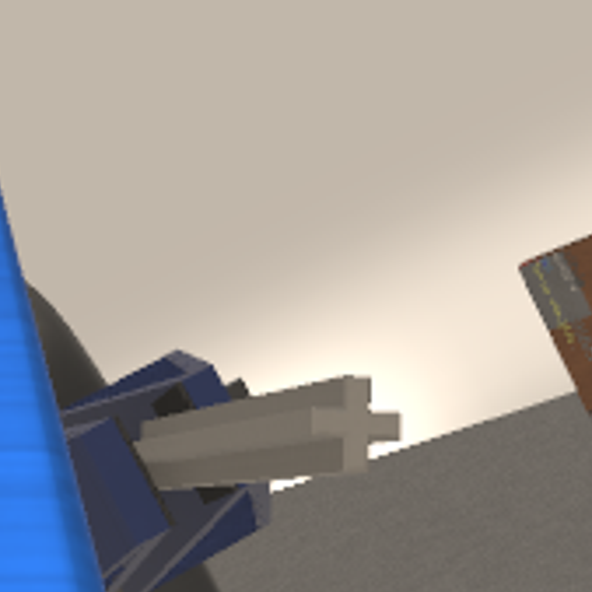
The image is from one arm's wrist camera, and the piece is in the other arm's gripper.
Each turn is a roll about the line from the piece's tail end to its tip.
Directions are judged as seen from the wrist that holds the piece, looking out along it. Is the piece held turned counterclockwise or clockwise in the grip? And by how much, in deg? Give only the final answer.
30° counterclockwise

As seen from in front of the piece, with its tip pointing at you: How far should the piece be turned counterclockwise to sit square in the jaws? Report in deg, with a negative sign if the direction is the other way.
30
